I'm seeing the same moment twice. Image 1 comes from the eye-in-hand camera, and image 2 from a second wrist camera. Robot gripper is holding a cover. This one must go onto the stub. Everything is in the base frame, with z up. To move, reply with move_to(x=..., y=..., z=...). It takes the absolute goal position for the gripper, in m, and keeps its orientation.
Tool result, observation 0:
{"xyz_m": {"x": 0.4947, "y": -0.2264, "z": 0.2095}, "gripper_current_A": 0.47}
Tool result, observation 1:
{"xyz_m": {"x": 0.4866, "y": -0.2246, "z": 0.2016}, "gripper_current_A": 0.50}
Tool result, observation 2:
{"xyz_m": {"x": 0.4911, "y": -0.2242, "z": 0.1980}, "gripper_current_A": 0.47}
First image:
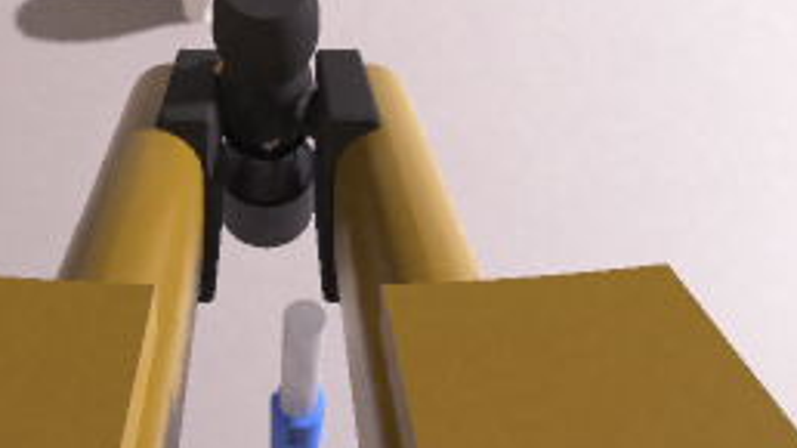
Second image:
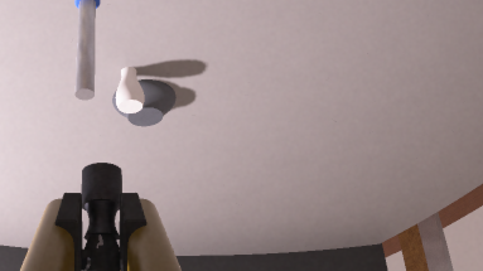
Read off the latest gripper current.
0.47 A
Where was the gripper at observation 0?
{"x": 0.4947, "y": -0.2264, "z": 0.2095}
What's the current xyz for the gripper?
{"x": 0.4911, "y": -0.2242, "z": 0.1980}
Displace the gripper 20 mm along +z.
move_to(x=0.4911, y=-0.2242, z=0.2180)
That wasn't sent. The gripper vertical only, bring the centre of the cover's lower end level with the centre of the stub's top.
move_to(x=0.4911, y=-0.2242, z=0.1726)
